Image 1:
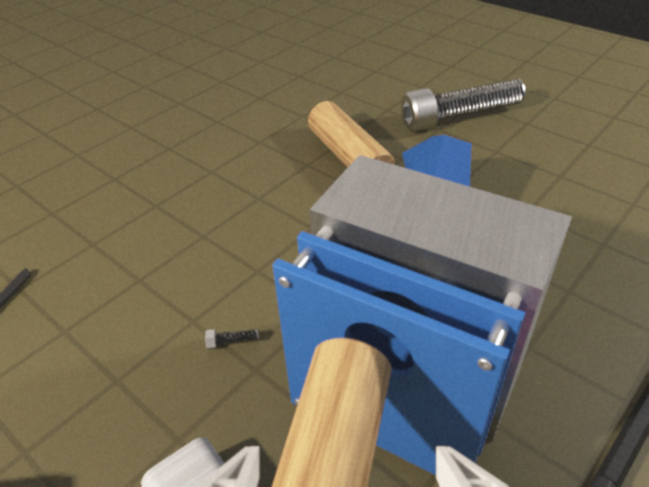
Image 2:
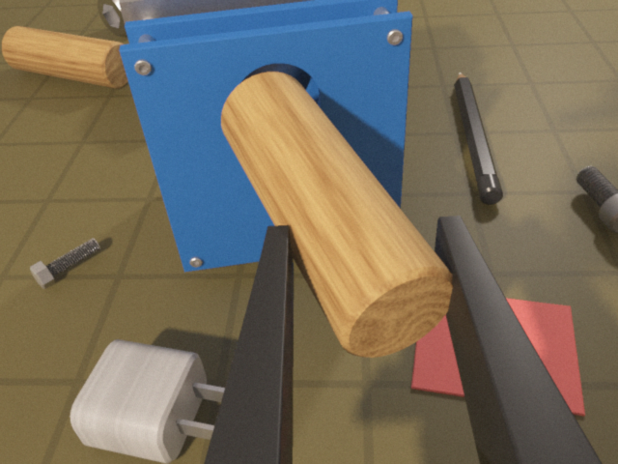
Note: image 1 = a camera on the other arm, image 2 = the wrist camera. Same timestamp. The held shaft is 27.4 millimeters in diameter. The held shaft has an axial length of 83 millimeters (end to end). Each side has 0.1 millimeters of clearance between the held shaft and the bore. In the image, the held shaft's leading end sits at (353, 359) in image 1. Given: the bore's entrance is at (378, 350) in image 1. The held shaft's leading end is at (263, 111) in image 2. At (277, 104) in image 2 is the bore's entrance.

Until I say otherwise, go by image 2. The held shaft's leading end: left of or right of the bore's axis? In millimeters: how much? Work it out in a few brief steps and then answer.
Leading end at (263, 111), bore at (277, 104)
Gap along the axis ≈ 9.7 mm
Pushed straight in, it lands at (261, 95)
Its miss has a component of 15.0 px left
Scale that way ≈ 3.18 px/mm
Offset = 15.0 / 3.18 = 4.7 mm
=> 4.7 mm left
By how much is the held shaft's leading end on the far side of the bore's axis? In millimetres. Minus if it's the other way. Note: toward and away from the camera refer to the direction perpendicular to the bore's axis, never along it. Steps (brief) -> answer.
Image 2: leading end at (263, 111), bore at (277, 104)
Image 1: leading end at (353, 359), bore at (378, 350)
Let g be the gap along the axis, d the offset away from image 2's camera, and s the offset to the right in image 2
s ≈ -4.7 mm
In image 2 it looks 1.4 mm out along the axis: 0.5 g + 0.87 d + 0.02 s = 1.4
In image 1 it looks 7.1 mm out along the axis: 0.84 g + 0.51 d - 0.19 s = 7.1
Solving: g = 9.7 mm, d = -3.9 mm
=> -3.9
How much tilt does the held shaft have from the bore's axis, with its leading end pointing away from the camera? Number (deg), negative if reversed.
-5
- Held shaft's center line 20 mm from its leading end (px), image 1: (339, 410)
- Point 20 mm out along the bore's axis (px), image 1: (352, 393)
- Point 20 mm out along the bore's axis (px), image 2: (284, 138)
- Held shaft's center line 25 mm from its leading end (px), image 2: (295, 159)
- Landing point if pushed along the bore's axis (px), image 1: (365, 339)
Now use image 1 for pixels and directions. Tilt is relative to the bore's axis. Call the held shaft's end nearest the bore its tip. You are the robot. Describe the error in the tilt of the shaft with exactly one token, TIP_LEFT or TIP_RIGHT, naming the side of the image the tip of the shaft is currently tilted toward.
TIP_LEFT
